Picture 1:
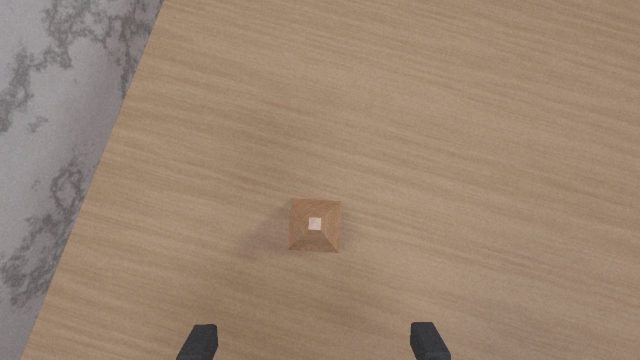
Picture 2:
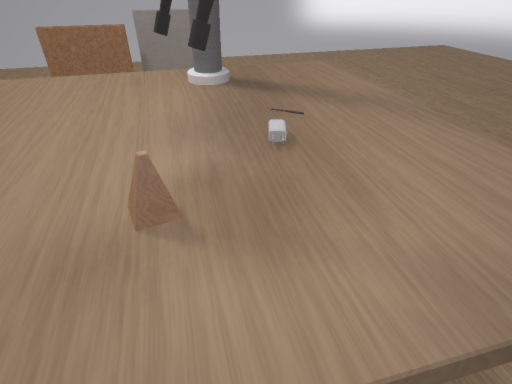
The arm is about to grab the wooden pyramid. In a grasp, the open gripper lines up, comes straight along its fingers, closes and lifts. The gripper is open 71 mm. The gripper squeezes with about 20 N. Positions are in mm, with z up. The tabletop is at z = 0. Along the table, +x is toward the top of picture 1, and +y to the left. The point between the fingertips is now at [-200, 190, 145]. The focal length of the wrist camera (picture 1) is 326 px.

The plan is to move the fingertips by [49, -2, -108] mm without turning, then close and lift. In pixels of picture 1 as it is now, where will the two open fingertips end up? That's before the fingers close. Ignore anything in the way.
[267, 215] and [366, 214]

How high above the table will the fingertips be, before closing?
38 mm

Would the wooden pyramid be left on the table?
No

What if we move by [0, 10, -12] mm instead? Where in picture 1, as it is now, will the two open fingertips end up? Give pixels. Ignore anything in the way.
[201, 326] and [377, 324]

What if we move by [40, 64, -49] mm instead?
[126, 228] and [260, 227]
